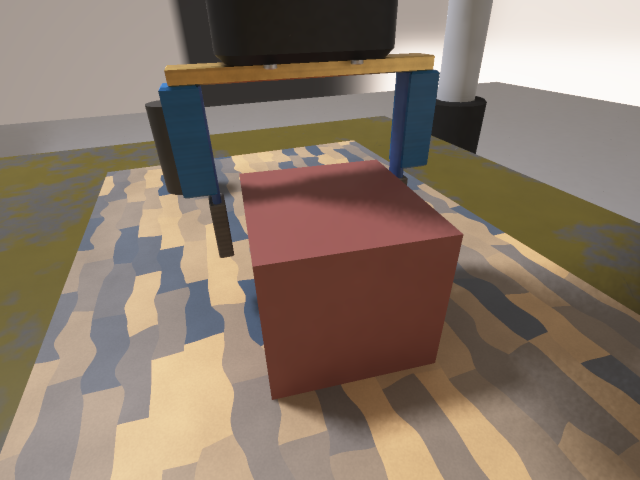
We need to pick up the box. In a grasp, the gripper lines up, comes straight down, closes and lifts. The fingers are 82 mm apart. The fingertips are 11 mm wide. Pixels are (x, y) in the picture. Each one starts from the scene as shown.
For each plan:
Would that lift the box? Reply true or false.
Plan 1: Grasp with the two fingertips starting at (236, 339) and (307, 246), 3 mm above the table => false
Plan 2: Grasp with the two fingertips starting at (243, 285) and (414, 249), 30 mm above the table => true
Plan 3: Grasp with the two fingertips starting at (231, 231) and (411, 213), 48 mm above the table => true
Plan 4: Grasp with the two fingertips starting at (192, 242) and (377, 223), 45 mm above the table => false
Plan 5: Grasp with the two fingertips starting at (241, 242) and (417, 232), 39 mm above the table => true
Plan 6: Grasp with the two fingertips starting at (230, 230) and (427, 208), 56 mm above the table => true
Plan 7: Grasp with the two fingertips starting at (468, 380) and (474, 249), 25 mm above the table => false
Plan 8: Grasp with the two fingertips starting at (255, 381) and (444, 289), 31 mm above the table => false
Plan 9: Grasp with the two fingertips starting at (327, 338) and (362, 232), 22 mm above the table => false
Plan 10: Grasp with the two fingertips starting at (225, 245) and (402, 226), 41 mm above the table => true
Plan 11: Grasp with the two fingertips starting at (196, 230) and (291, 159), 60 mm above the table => false
